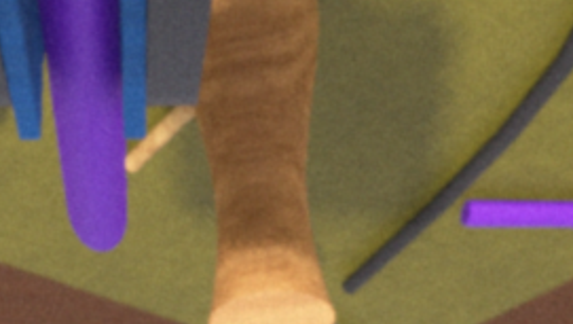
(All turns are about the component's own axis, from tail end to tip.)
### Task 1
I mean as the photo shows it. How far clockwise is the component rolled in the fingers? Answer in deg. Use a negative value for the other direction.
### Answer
-11
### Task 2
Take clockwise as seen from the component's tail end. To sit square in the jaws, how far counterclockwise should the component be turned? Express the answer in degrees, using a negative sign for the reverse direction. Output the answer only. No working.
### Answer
-11
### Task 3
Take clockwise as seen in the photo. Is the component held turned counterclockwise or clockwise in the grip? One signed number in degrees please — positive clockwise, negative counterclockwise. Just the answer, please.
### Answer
-11
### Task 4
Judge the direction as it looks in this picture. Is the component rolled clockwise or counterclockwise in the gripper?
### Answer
Counterclockwise
